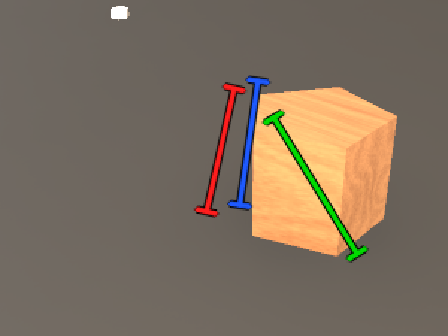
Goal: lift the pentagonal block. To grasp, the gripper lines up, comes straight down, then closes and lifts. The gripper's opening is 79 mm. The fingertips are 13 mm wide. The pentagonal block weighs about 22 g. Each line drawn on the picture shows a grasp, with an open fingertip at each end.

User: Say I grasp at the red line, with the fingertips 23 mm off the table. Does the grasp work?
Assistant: No.
